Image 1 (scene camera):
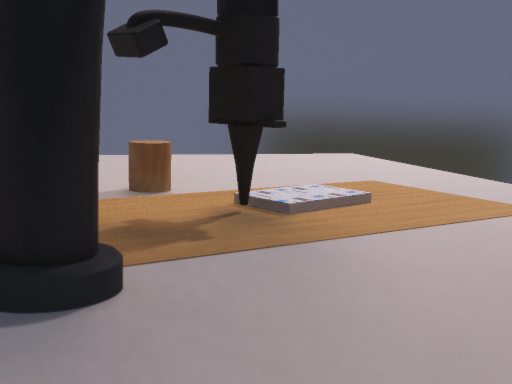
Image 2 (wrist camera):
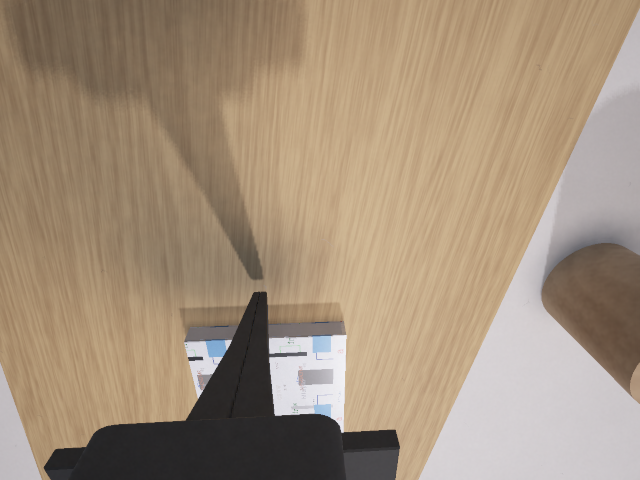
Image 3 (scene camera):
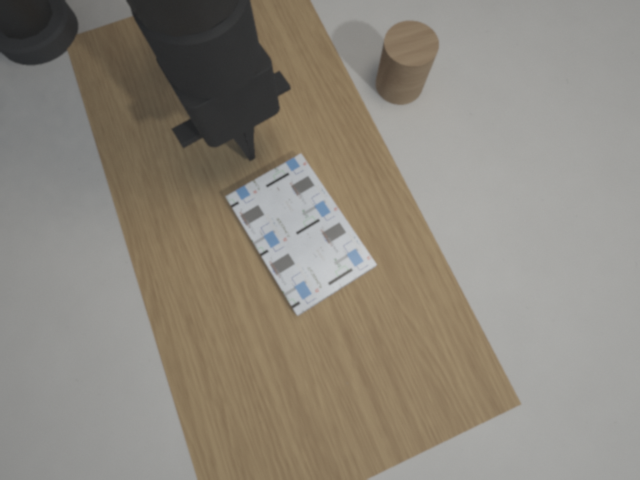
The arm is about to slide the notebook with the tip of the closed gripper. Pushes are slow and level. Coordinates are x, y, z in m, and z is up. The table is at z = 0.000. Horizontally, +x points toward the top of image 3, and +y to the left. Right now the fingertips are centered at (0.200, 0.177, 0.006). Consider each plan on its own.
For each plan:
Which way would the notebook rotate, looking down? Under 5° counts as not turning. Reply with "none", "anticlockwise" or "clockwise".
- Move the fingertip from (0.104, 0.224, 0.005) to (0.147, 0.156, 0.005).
clockwise
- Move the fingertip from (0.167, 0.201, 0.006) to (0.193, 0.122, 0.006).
clockwise
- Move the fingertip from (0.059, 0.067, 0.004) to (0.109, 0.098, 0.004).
anticlockwise
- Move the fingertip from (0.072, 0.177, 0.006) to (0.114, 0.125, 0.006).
anticlockwise
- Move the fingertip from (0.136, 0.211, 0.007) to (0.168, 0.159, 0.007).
clockwise
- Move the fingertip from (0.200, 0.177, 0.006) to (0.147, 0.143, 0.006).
none
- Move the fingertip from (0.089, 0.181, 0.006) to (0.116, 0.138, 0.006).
none
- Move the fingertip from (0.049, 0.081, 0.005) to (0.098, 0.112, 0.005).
none
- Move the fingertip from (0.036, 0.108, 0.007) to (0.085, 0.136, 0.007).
clockwise
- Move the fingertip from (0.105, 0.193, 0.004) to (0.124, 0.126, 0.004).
none
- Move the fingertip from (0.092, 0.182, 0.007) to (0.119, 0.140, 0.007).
none
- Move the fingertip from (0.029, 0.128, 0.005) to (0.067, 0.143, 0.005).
none
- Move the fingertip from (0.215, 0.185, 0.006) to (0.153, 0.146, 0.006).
none
